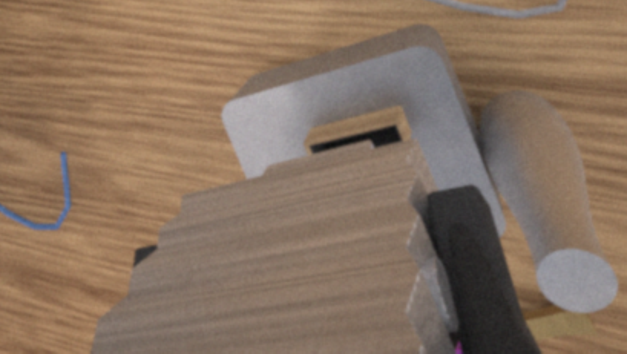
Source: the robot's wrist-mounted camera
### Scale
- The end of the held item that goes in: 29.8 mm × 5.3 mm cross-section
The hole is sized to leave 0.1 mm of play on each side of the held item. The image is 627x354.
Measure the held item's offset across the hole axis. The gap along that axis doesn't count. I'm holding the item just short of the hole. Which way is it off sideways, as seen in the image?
Left.
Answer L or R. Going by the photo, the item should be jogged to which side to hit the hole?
R
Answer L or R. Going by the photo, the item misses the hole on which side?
L
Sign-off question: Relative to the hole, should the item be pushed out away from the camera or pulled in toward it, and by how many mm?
Out away from the camera, 16.1 mm
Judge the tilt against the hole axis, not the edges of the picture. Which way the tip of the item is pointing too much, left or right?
It points too much to the left.
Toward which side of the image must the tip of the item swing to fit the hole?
Right
